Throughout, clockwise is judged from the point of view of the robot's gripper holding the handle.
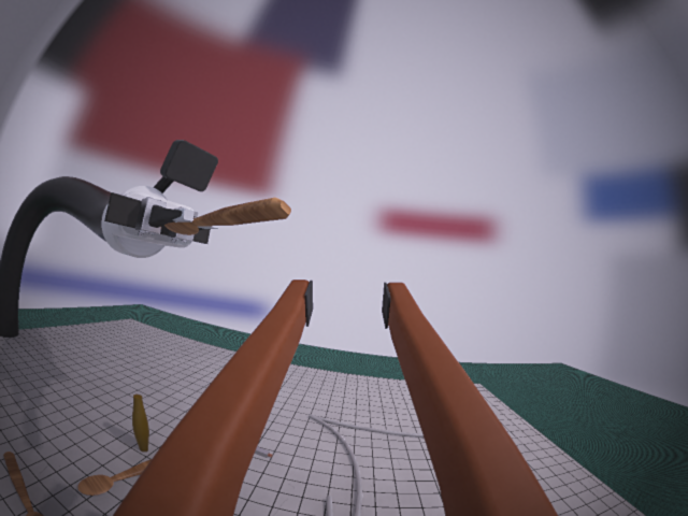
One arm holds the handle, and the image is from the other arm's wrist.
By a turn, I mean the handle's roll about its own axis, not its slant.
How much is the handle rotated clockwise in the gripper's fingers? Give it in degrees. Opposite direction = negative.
-18
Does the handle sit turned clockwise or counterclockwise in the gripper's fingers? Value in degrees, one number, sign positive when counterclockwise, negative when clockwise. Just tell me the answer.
18
